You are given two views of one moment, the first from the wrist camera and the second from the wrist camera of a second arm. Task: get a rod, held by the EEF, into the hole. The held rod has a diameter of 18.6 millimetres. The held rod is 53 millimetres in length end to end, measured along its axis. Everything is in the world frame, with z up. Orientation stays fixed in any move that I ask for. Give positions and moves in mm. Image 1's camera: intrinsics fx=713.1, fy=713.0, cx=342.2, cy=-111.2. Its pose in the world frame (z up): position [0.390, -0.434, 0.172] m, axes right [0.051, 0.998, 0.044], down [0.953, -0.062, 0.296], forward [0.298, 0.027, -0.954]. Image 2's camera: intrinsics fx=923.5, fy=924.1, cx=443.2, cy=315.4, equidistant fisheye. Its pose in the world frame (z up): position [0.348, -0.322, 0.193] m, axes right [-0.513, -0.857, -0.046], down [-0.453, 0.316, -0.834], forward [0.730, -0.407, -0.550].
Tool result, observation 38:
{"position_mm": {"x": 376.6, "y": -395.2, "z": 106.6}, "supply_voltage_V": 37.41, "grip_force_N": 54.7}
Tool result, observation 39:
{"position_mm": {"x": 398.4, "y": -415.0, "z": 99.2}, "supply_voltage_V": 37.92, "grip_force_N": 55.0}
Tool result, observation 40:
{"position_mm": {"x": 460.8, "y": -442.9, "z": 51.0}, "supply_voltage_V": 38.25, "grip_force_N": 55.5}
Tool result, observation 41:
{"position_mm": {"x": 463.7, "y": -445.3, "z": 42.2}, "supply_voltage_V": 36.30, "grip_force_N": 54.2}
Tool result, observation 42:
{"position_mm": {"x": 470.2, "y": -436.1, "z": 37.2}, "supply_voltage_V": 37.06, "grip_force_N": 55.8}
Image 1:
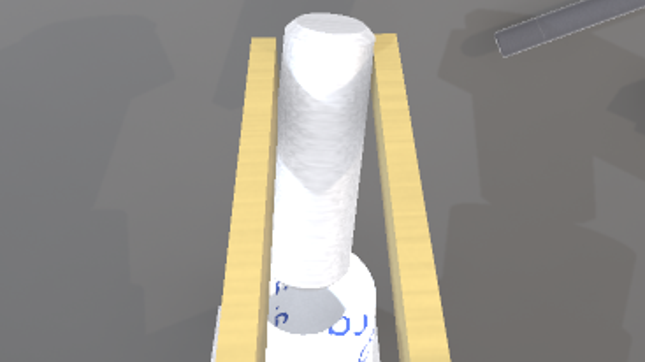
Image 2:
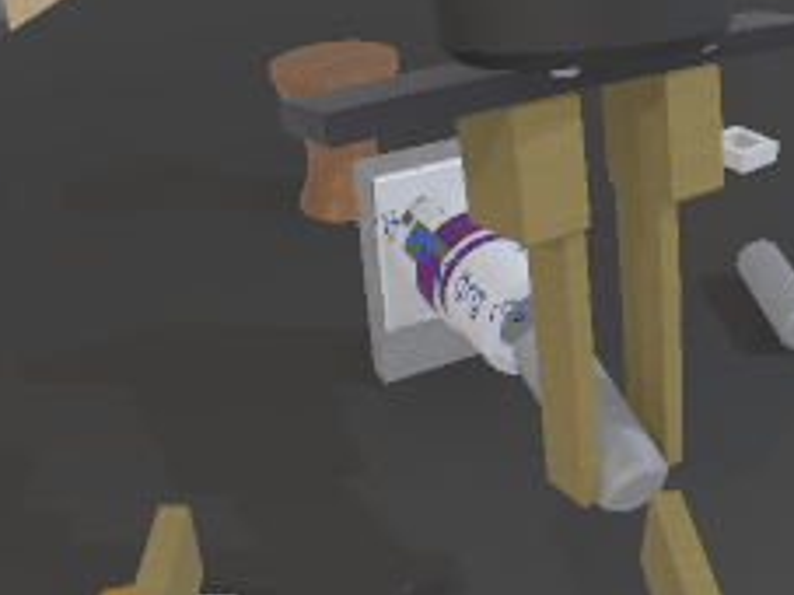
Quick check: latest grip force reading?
55.8 N
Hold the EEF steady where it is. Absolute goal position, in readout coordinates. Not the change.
{"x": 470.2, "y": -436.1, "z": 37.2}
